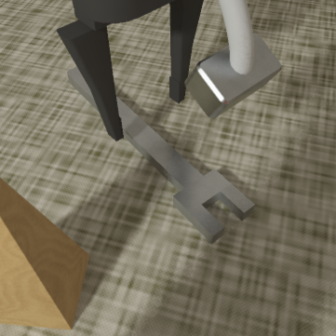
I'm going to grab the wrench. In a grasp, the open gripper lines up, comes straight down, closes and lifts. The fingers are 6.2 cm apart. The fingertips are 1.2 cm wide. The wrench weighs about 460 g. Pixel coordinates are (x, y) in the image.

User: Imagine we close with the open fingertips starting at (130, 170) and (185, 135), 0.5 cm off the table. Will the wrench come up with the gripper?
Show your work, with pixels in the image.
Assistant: Way in: clear.
The fingers overlap it by 0.6 cm from their tips.
Width at the pads: 1.9 cm
Once gripped, the pads press on it head-on.
Weight: about 460 g
Center of mass: (148, 142), 1.5 cm horizontally from the middle of where it's gripped
The pads can hold that.
Answer: Yes
